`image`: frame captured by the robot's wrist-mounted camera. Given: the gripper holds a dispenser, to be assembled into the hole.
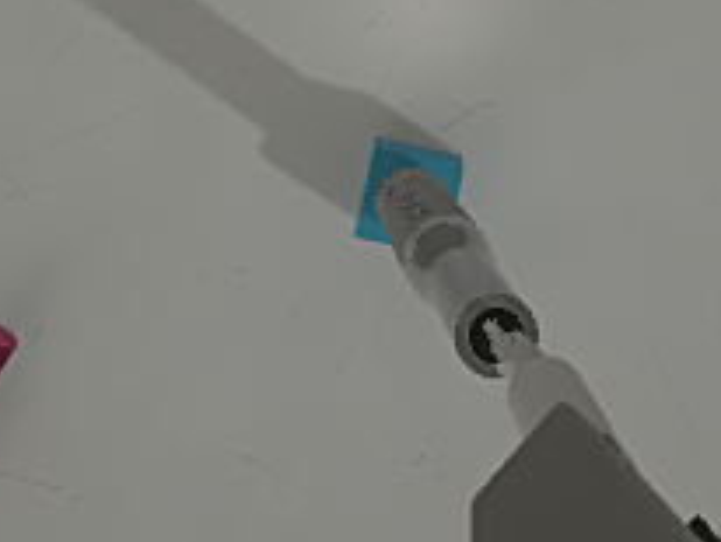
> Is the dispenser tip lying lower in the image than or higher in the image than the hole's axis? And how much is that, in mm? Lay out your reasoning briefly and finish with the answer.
Tip at (516, 335), hole at (496, 336)
Gap along the axis ≈ 1.7 mm
Pushed straight in, it lands at (514, 332)
Its miss has a component of 3.5 px up in the image
Scale that way ≈ 7.36 px/mm
Offset = 3.5 / 7.36 = 0.5 mm
So: 0.5 mm higher
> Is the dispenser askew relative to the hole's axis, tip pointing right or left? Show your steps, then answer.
Tip at (516, 335)
30 mm back along its center line: (544, 391)
If it were straight, that would be at (557, 394)
The difference has a component of 12.8 px left
At about 8.44 px/mm, that's 12.8 / 8.44 = 1.5 mm
Its rear end leans asin(1.5 / 30) = 3° that way, so its tip points right
So: right
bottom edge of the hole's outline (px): (496, 364)
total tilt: 3°
